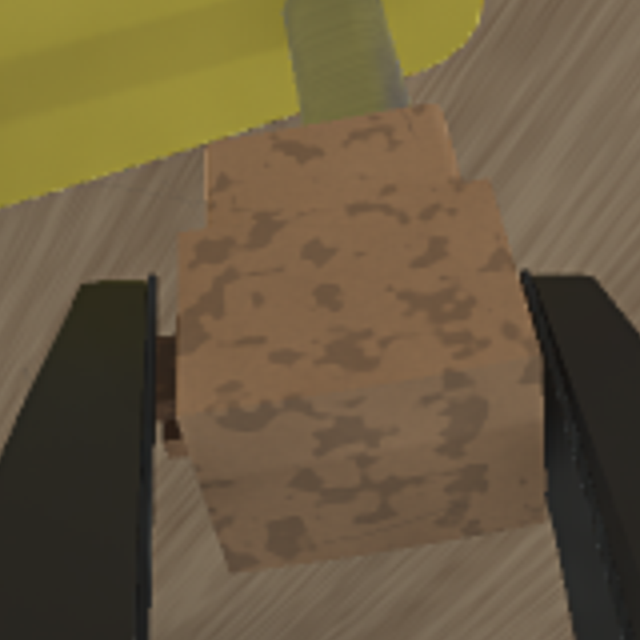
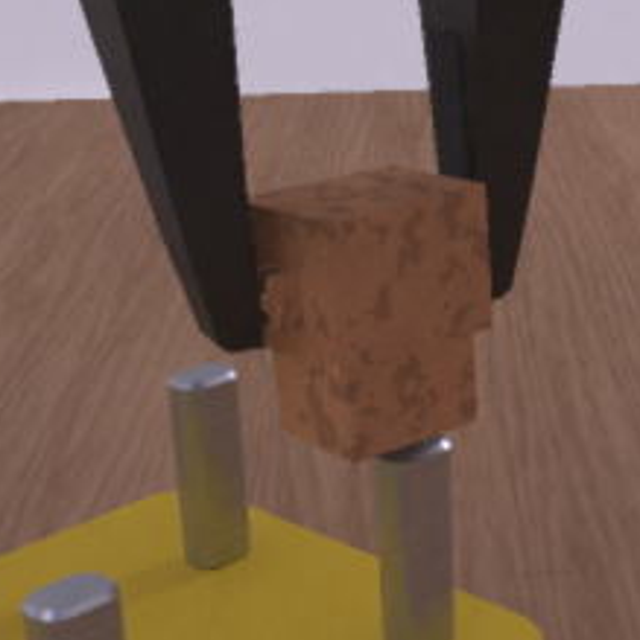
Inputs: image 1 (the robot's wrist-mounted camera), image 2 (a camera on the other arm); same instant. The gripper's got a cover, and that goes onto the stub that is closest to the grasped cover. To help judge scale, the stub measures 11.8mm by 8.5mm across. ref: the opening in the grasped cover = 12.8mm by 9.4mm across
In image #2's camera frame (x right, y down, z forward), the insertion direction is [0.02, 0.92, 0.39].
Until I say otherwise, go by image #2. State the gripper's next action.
Swing the cover's tail end 3° right, pivoting on its leading end. Twist it 9° counterclockwise, as seen from its tail end. Shift the cover 4.6 mm right. Then slide it straight on.
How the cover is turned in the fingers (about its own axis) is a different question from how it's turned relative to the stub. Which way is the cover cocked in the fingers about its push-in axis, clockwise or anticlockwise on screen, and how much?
anticlockwise, 12°
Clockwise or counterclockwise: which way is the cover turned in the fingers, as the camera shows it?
counterclockwise
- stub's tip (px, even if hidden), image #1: (373, 188)
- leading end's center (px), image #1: (335, 198)
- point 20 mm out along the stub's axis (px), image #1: (406, 337)
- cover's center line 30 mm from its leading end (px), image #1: (369, 438)
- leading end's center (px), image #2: (380, 424)
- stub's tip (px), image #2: (412, 442)
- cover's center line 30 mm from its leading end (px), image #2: (362, 220)
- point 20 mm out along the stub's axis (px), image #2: (408, 309)
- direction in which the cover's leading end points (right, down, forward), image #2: [0.07, 0.92, 0.38]
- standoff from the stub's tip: 3.0 mm
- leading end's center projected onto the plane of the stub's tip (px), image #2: (380, 444)
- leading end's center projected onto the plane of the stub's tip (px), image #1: (331, 178)
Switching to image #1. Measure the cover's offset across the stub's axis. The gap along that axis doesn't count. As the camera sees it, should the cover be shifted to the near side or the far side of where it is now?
the far side
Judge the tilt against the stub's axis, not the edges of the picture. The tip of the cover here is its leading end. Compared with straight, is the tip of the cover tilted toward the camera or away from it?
The tip is tilted 2° away from the camera.
